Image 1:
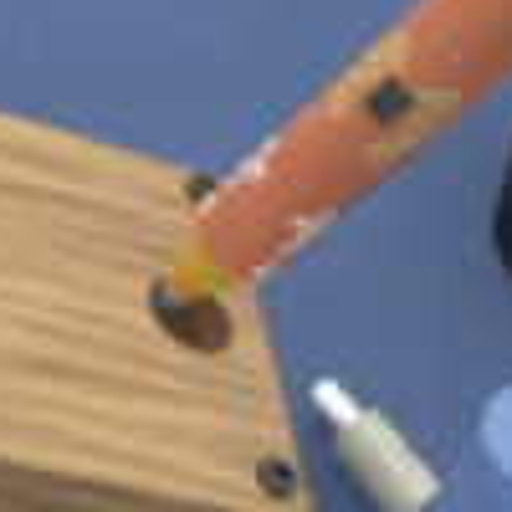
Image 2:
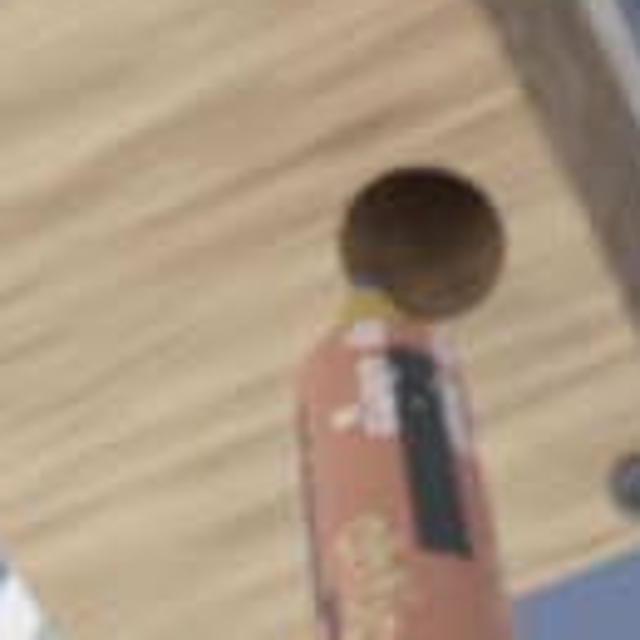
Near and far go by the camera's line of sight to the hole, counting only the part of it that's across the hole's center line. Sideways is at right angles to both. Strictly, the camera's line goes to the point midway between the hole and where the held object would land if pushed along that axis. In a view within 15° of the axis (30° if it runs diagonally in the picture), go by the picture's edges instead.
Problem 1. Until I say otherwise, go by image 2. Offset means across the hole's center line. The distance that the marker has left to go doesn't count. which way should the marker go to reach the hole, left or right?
right
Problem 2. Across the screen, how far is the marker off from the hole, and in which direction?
4.2 mm to the left
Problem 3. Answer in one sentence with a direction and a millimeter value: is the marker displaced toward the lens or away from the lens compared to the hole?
It is displaced 4.0 mm away from the lens.
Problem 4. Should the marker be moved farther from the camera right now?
No
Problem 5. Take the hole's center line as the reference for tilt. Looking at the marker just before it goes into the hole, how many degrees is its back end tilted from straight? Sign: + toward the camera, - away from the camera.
-4°
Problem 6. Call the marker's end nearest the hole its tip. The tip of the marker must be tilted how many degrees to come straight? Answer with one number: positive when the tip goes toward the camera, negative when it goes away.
-4°
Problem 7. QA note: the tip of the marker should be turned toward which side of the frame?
Right
